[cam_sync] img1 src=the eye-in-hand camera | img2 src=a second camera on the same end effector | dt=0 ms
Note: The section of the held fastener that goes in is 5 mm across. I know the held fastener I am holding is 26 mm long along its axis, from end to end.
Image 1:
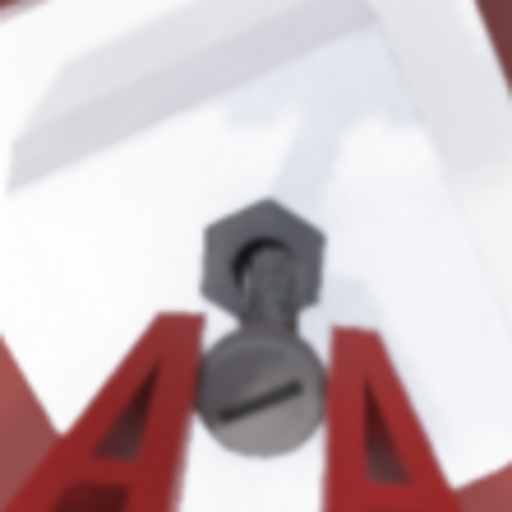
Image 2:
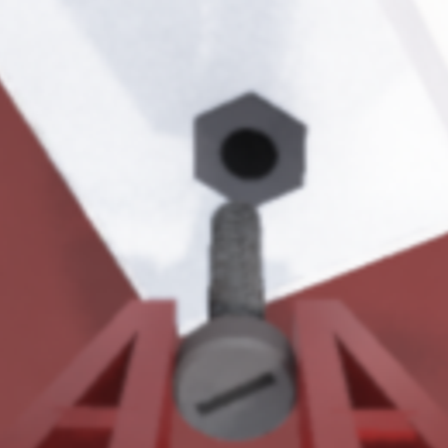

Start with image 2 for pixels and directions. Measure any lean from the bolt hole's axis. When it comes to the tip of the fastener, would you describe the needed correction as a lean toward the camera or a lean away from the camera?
Toward
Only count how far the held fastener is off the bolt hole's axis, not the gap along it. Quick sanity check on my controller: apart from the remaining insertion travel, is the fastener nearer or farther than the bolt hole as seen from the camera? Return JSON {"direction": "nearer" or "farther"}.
{"direction": "farther"}
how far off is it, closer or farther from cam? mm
farther, 2.5 mm
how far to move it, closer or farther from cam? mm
closer, 2.5 mm
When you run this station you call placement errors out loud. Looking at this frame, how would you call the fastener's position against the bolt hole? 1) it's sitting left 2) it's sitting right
2
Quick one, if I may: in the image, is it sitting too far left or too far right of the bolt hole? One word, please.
right
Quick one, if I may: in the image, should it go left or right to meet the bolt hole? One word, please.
left
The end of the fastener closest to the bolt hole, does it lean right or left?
It leans left.
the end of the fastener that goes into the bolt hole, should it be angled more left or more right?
right
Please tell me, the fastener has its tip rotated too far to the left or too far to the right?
Too far to the left.
